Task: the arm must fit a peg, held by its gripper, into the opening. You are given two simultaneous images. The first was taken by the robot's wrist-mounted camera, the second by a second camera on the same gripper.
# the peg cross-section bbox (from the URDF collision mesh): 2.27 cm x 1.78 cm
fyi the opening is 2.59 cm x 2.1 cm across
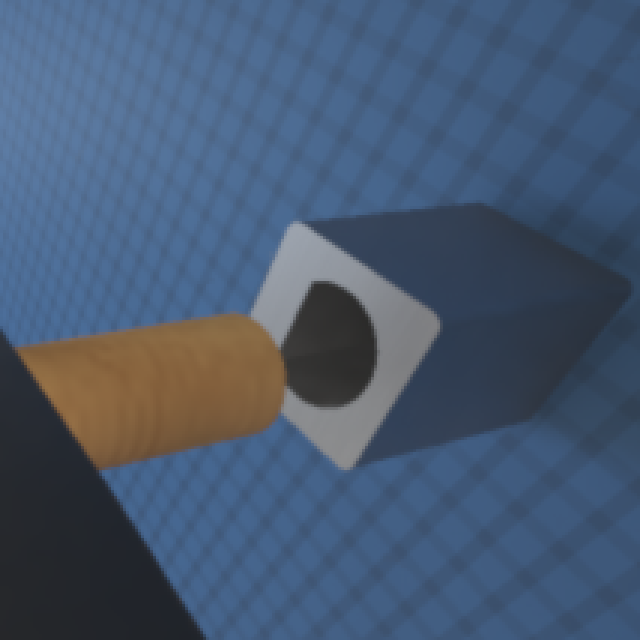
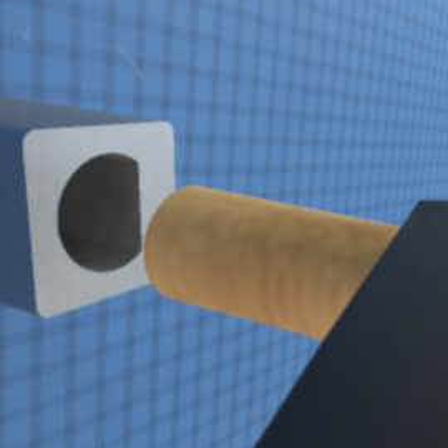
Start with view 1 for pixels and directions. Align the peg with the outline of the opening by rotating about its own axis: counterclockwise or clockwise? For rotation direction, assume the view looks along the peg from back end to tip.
Clockwise
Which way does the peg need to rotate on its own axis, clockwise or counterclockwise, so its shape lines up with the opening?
Clockwise
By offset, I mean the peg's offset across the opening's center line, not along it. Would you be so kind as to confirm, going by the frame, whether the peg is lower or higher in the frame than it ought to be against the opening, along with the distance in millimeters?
Lower, 3 mm
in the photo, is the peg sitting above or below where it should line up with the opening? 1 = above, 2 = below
2
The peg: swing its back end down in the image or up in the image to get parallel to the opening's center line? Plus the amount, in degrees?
0°
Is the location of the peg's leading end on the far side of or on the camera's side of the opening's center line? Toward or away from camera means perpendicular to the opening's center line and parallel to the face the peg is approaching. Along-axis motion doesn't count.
Camera's side
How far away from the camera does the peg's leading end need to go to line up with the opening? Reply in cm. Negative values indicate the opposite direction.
0.4
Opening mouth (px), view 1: (319, 345)
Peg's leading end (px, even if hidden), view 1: (242, 373)
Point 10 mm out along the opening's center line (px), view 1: (281, 352)
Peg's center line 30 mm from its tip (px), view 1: (104, 400)
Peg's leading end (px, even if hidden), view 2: (183, 241)
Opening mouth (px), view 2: (110, 213)
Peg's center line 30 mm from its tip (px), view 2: (313, 272)
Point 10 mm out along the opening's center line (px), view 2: (147, 221)
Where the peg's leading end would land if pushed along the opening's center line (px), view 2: (93, 221)
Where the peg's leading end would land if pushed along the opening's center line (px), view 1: (338, 354)
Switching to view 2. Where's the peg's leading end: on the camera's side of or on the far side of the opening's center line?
Camera's side
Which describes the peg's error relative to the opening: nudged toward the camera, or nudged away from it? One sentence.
It's nudged toward the camera.
